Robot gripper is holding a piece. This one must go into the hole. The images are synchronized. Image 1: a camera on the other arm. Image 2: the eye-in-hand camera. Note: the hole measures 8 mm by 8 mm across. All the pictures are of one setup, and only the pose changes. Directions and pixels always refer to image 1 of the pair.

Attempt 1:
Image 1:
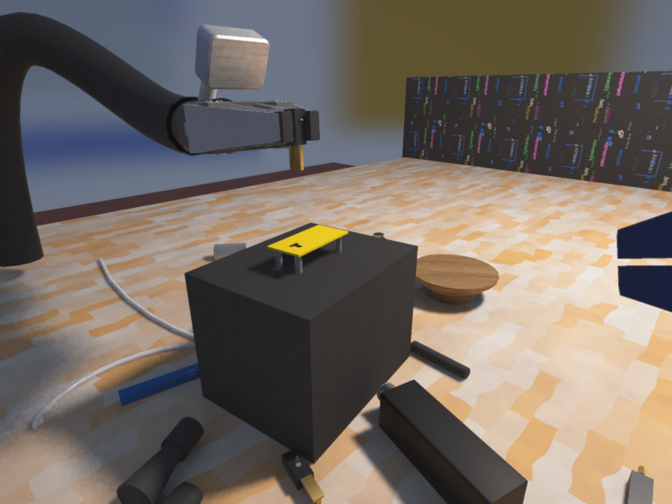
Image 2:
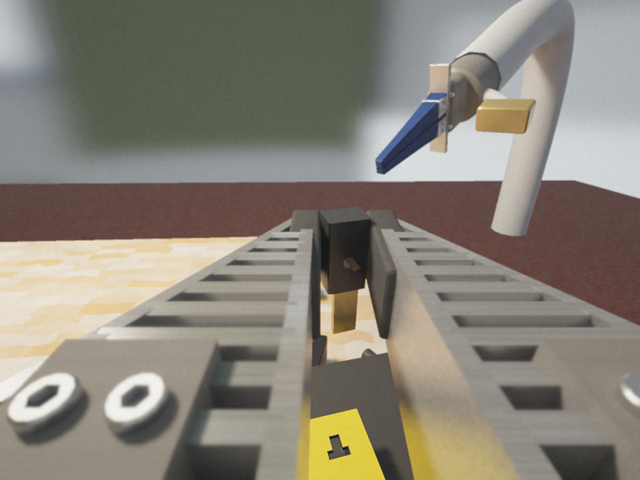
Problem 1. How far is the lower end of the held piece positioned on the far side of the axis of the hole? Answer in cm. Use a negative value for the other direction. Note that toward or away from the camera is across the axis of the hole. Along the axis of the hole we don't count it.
-0.3

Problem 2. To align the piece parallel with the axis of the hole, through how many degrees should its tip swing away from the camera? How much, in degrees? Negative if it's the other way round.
3
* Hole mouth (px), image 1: [296, 245]

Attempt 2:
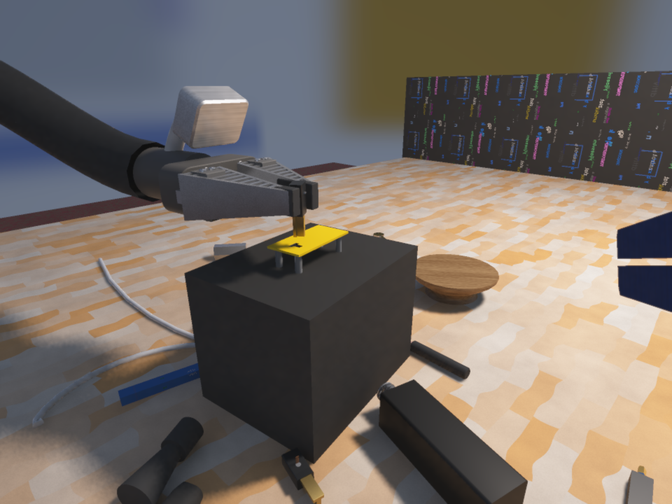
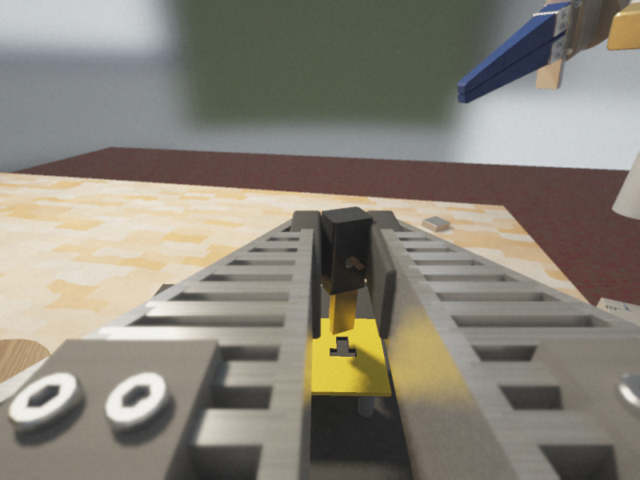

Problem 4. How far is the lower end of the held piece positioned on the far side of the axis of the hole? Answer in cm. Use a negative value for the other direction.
0.0

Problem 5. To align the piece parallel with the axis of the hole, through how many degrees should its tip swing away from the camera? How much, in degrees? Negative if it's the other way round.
-2
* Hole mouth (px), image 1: [296, 245]
